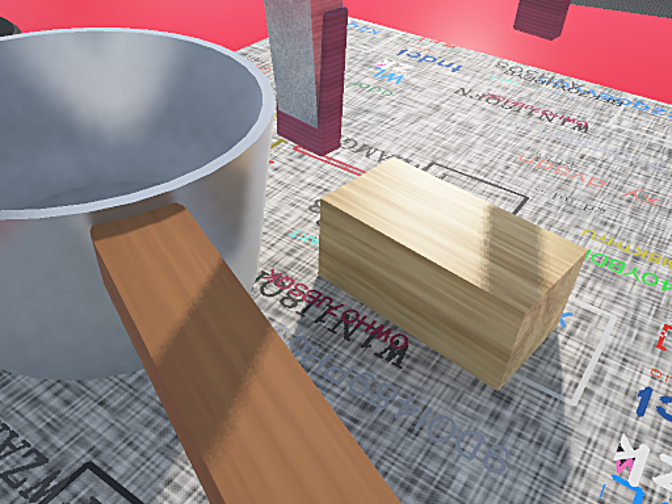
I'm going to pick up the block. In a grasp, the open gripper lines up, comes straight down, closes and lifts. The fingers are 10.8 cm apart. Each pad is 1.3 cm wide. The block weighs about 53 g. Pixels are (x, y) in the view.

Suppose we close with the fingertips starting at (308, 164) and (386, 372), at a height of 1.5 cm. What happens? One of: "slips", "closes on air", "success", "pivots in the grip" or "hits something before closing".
slips
